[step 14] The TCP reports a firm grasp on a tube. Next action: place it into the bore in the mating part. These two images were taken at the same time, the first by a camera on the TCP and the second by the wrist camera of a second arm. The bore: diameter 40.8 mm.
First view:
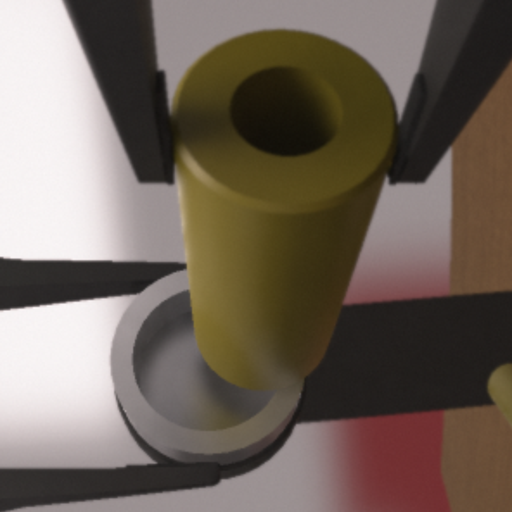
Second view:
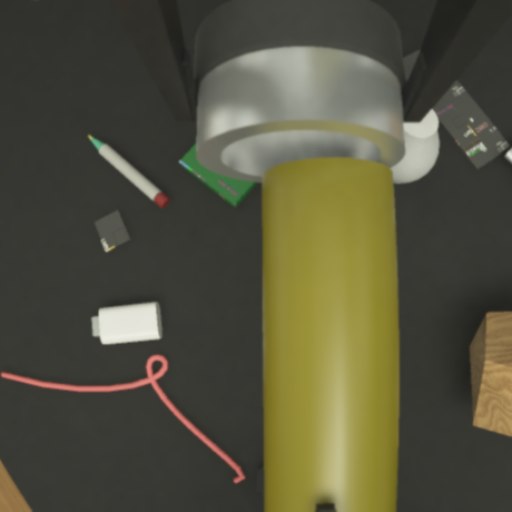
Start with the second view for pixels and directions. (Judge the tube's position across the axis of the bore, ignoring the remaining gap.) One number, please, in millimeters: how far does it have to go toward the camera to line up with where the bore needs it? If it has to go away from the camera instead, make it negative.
+15.5 mm

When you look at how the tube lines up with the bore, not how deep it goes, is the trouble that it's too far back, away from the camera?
Yes

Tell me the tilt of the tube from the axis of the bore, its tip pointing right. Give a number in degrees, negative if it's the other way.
0
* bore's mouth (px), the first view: (208, 356)
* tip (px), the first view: (262, 325)
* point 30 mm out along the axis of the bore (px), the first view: (204, 316)
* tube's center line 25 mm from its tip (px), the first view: (266, 289)
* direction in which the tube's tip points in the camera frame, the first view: [-0.03, 0.32, 0.95]
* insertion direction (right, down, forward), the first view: [-0.03, 0.32, 0.95]
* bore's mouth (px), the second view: (301, 158)
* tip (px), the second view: (327, 176)
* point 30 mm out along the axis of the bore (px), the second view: (303, 276)
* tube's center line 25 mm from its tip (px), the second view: (330, 265)
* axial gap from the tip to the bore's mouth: 0.08 cm
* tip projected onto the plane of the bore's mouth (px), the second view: (327, 173)
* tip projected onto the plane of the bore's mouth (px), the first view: (262, 326)

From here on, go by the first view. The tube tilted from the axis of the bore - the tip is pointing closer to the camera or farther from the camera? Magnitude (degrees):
0°

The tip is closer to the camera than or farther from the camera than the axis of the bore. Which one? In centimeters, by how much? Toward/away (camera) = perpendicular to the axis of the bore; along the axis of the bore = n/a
0.90 cm farther

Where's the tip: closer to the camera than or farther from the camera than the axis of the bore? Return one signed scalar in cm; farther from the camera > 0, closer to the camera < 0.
+0.90

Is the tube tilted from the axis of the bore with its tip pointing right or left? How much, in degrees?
0°

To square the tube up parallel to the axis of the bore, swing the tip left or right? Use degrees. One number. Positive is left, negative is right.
0
